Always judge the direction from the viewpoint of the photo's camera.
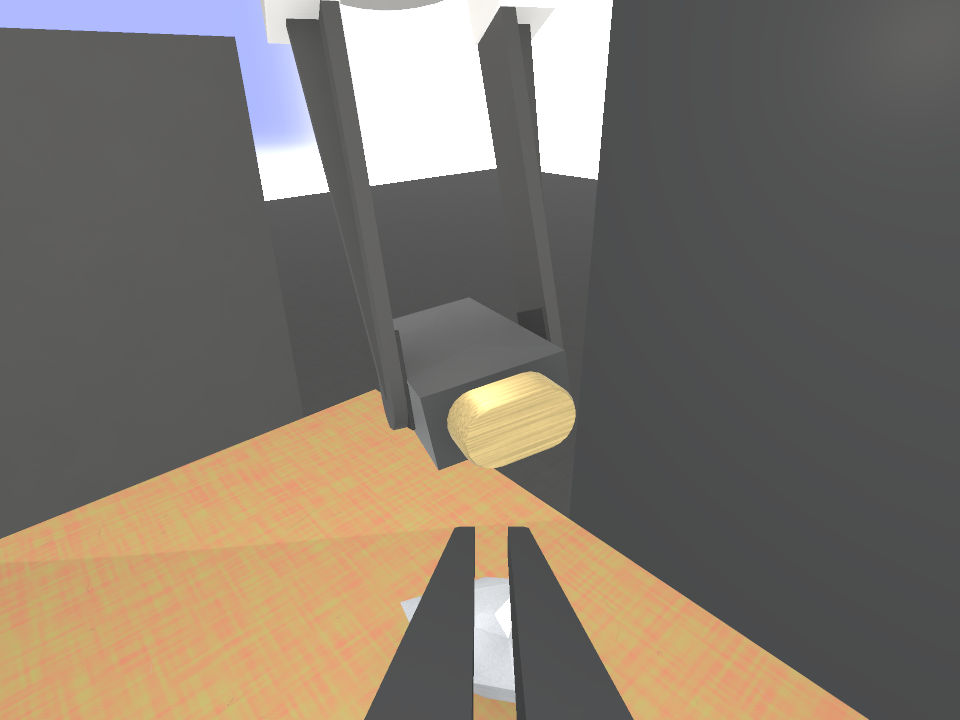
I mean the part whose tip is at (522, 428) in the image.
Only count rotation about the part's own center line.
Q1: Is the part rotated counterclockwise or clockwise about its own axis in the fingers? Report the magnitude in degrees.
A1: Counterclockwise, 8°
